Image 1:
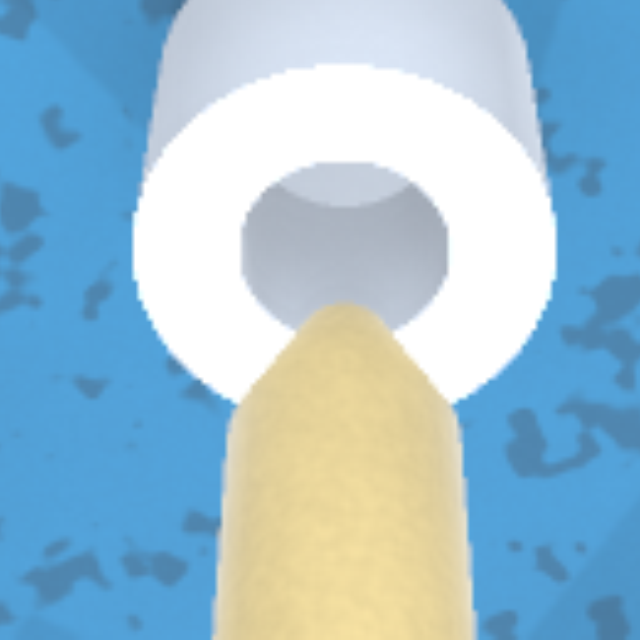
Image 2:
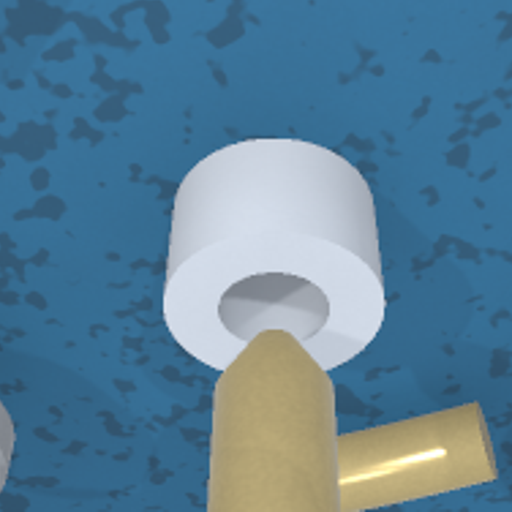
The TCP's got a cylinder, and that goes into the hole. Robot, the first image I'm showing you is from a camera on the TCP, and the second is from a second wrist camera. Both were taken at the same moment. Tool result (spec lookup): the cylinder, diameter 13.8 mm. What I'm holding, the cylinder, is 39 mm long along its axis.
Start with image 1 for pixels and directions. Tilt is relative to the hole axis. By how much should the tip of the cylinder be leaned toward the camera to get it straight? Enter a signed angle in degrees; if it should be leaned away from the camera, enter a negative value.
-3°

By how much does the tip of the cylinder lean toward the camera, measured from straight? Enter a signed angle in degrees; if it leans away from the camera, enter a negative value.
3°

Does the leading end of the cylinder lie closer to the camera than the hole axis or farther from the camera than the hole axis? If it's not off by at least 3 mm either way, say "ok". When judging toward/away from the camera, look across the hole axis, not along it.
ok

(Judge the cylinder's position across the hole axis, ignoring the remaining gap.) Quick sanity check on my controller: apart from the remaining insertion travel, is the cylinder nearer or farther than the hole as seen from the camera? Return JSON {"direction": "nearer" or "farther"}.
{"direction": "farther"}
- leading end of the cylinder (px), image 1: (343,339)
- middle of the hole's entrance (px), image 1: (344,252)
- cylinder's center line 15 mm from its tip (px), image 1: (344,541)
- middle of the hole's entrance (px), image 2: (274,310)
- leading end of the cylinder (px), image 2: (274,345)
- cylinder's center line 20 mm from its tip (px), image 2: (274,471)
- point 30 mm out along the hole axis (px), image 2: (274,505)
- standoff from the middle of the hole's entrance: 7 mm
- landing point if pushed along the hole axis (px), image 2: (274,305)
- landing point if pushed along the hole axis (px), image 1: (344,266)

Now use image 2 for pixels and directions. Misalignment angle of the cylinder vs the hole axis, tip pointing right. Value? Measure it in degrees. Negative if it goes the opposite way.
0

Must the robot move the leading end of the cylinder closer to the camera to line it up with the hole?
no

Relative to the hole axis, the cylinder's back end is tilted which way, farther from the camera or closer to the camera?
closer
